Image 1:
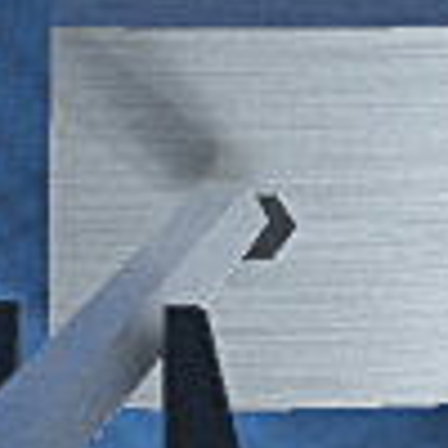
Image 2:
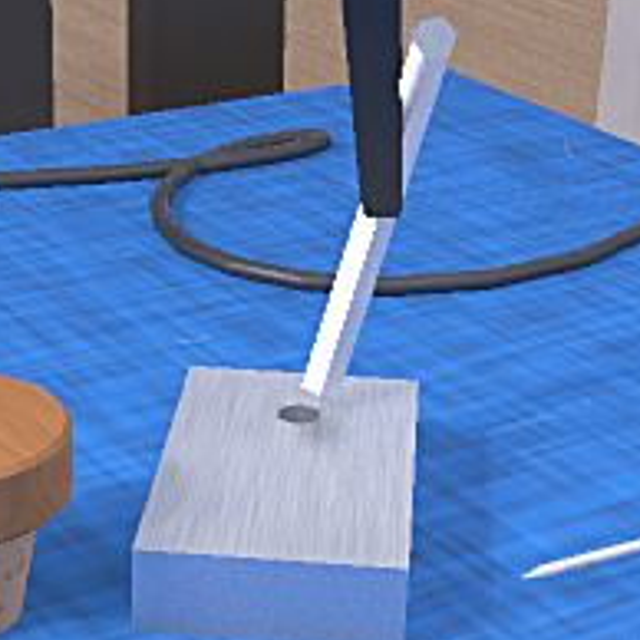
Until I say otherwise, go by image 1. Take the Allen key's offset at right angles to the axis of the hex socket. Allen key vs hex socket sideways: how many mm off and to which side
1.9 mm, left
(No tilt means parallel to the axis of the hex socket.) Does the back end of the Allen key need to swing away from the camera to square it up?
Yes
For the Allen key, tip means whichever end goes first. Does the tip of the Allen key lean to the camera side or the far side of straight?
It leans to the far side, by 16°.
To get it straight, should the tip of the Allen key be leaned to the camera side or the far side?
Lean it 16° to the camera side.
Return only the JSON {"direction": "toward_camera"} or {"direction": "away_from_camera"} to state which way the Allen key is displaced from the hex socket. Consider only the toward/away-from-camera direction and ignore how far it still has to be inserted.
{"direction": "toward_camera"}
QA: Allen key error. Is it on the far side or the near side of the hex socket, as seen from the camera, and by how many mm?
Near side, 3.4 mm
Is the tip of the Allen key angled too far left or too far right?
Too far right
